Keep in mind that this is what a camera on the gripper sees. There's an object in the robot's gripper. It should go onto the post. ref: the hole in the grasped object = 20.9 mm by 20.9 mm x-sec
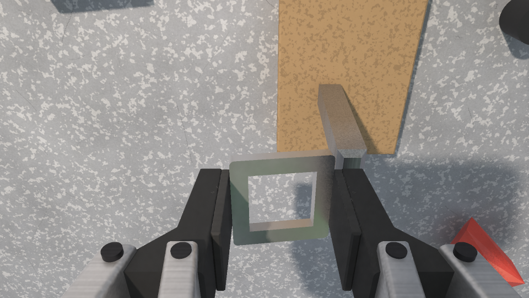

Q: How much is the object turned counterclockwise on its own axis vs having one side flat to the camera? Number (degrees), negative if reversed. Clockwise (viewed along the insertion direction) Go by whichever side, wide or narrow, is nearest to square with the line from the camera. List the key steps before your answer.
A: Across its leading end, its midline runs from (230, 198) to (328, 191)
Square to the camera, that would run from (232, 208) to (327, 181)
So it's rolled about 14° clockwise
Answer: -14

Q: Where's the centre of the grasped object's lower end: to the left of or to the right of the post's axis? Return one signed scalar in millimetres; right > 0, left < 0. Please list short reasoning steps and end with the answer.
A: Leading end at (280, 195), post at (351, 164)
Gap along the axis ≈ 5.8 mm
Pushed straight on, it lands at (279, 183)
Its miss has a component of 74.1 px left
Scale that way ≈ 3.07 px/mm
Offset = 74.1 / 3.07 = 24.1 mm
Answer: -24.1

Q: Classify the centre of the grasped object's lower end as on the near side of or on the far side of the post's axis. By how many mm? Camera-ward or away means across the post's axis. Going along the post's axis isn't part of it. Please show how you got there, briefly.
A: Leading end at (280, 195), post at (351, 164)
Gap along the axis ≈ 5.8 mm
Pushed straight on, it lands at (279, 183)
Its miss has a component of 7.0 px to the far side
Scale that way ≈ 2.43 px/mm
Offset = 7.0 / 2.43 = 2.9 mm
Answer: Far side, 2.9 mm

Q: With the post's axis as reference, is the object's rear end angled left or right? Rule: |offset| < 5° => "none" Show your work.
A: Leading end at (280, 195)
10 mm back along its center line: (285, 214)
If it were straight, that would be at (280, 216)
The difference has a component of 5.0 px right
At about 3.34 px/mm, that's 5.0 / 3.34 = 1.5 mm
Its rear end leans asin(1.5 / 10) = 9° that way, so its leading end points left
Answer: Right

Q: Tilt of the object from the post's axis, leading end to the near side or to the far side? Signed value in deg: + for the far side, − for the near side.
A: +3

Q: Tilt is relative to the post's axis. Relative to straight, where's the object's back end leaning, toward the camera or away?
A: It's leaning toward the camera.

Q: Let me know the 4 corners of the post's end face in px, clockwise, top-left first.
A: (344, 157), (361, 157), (359, 171), (342, 171)

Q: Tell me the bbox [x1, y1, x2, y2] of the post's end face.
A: [342, 157, 361, 171]

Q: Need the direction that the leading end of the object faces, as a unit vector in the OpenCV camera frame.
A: [-0.12, -0.46, 0.88]

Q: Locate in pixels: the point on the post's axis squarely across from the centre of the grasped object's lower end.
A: (355, 175)
